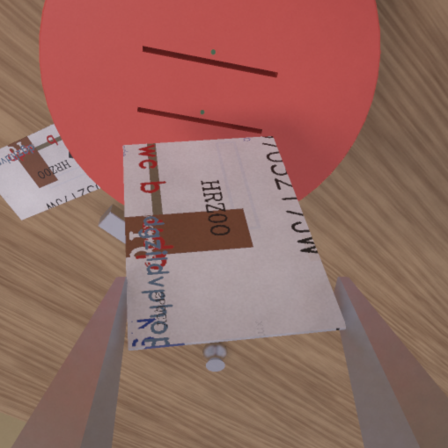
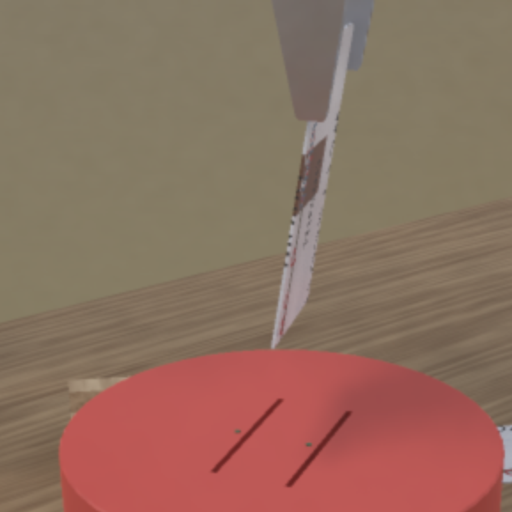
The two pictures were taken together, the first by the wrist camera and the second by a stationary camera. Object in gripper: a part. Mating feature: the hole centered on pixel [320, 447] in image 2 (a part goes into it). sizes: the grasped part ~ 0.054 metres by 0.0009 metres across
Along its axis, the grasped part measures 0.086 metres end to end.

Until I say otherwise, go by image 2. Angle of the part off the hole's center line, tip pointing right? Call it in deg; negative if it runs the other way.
-9
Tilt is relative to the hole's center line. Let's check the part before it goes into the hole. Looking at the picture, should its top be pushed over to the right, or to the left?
Left
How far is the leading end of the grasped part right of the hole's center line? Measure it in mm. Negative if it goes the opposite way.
-9.4
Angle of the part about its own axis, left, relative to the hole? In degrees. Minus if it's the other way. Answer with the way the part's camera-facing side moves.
-10
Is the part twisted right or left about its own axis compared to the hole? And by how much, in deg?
Right, 10°
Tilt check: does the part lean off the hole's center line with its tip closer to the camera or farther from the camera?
Closer
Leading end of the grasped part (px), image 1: [198, 141]
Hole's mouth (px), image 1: [200, 120]
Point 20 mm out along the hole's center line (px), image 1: [200, 140]
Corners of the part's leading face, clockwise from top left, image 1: [126, 144], [268, 135], [268, 138], [127, 146]
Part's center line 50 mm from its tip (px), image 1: [218, 237]
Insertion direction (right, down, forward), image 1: [0.00, -0.69, 0.72]
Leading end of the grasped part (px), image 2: [290, 323]
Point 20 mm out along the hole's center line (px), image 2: [321, 389]
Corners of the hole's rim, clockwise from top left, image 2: [346, 410], [352, 411], [291, 487], [284, 485]
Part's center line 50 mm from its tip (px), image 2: [317, 158]
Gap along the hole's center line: 41.1 mm
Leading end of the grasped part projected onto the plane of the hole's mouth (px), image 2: [290, 445]
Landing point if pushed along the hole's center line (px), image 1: [199, 98]
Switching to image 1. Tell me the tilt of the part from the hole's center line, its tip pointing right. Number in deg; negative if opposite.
-7
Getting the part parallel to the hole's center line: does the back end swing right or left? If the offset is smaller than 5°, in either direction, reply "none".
Left
